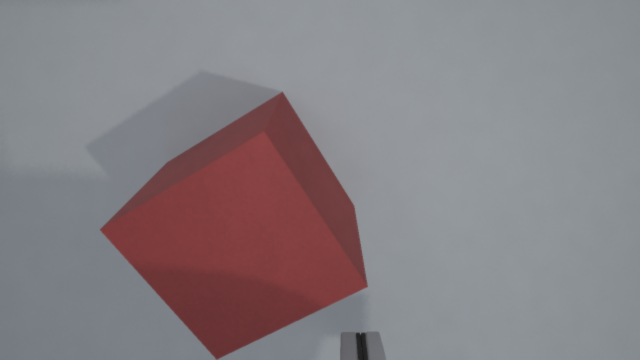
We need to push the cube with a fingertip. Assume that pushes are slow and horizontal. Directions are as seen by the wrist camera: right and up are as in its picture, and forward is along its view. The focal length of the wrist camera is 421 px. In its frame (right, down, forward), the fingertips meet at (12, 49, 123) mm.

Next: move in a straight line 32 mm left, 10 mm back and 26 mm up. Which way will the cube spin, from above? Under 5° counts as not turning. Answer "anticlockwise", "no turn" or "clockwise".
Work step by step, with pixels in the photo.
The push goes from (359, 348) to (242, 267).
In the photo, it goes mostly left.
The center of mass is at (252, 215). Projected to the push's height, it's at (255, 204).
The push's line passes below the center of mass.
Pushing left, below the center of mass, turns it clockwise.
Answer: clockwise

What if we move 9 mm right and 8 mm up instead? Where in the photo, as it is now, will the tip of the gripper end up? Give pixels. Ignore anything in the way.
(391, 319)
